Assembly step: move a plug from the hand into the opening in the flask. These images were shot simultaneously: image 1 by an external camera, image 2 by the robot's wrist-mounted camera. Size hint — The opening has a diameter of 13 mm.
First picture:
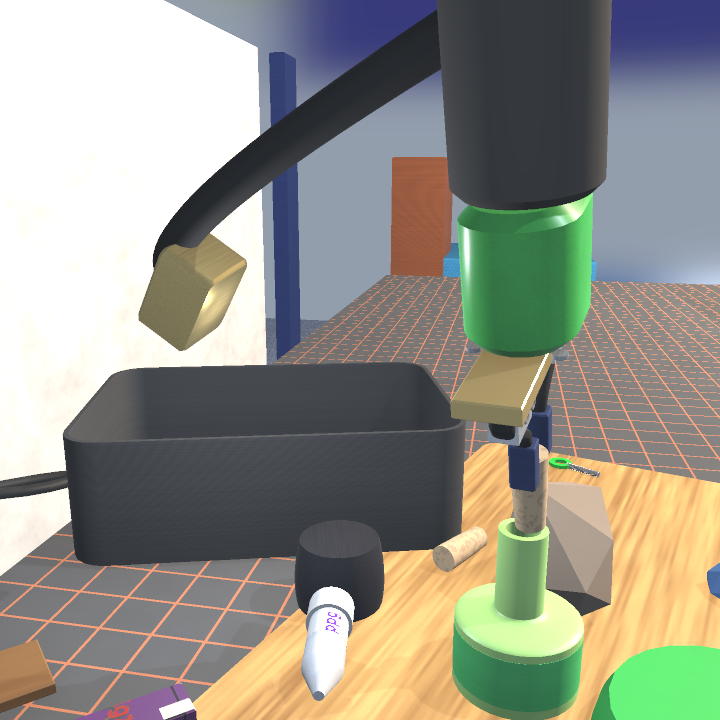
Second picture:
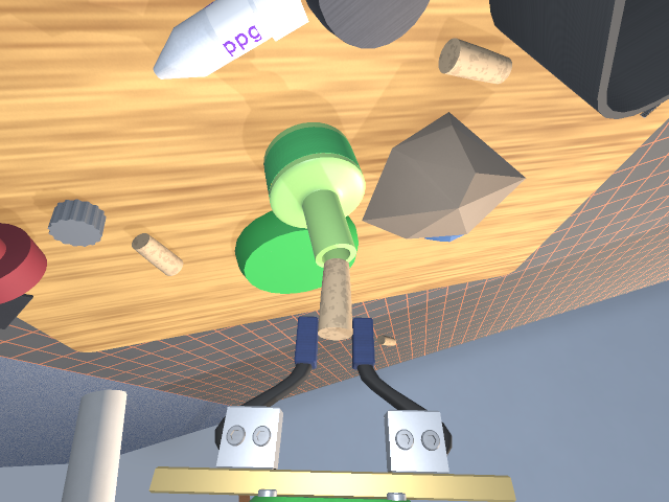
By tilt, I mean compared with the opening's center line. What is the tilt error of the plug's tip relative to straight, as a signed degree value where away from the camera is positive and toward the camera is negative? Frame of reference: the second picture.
+3°

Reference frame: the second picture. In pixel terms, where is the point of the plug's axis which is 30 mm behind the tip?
(335, 330)

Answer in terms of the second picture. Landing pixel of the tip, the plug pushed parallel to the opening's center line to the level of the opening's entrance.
(334, 259)

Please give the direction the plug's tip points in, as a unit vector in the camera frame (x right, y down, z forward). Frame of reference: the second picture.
[0.02, -0.81, 0.58]

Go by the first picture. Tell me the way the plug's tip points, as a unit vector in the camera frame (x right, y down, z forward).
[0.12, 0.88, 0.45]

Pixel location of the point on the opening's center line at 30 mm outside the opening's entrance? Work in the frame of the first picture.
(528, 453)

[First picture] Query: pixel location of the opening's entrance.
(523, 528)

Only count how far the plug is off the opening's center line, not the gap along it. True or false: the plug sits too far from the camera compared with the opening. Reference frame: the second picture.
True

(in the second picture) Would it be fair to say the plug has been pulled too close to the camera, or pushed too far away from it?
pushed

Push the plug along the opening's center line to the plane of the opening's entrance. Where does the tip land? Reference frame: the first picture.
(529, 530)

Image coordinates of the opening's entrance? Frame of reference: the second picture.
(336, 256)

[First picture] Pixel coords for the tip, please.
(530, 523)

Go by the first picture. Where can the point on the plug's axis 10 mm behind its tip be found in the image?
(529, 501)

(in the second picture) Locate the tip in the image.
(336, 265)

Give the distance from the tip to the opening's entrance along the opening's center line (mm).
3.0 mm

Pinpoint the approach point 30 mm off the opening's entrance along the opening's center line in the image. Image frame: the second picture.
(354, 319)

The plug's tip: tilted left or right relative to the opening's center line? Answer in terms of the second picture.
Right

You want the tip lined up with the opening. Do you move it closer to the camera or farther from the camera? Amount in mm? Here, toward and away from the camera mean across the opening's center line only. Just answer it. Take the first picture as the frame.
Farther, 1.0 mm

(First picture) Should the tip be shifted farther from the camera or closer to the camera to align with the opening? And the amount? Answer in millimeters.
Farther, 1.0 mm
